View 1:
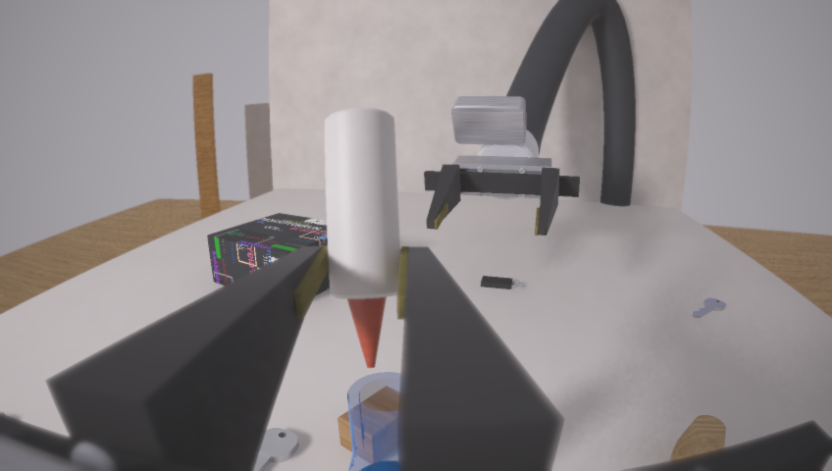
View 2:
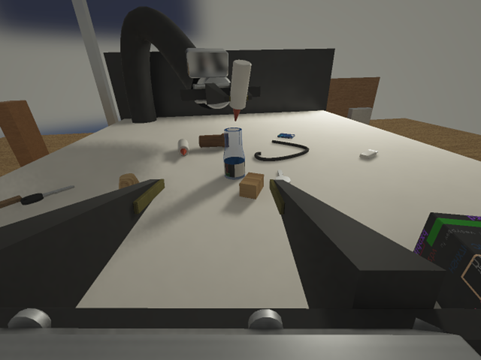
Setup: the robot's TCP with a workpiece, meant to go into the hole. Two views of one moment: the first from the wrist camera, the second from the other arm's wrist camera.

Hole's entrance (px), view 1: (387,393)
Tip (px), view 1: (371,367)
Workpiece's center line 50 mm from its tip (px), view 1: (361,186)
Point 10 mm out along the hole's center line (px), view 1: (386,365)
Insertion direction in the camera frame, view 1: [0.00, 0.96, 0.28]
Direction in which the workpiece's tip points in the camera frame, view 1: [0.05, 1.00, -0.04]
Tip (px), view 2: (235,120)
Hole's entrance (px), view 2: (233,129)
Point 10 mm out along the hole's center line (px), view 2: (232,121)
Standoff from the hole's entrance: 10.5 mm
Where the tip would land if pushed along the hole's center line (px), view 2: (235,128)
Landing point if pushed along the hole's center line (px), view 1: (372,396)
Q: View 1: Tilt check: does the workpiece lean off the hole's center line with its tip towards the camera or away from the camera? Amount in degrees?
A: Towards, 19°
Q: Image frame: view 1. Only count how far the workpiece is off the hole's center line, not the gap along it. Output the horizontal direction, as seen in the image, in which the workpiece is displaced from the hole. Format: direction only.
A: left
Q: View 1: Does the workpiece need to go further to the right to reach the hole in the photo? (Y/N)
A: Y
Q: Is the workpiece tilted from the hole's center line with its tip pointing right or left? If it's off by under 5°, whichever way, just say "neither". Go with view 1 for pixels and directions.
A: neither
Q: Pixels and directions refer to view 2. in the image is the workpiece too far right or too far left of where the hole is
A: too far right
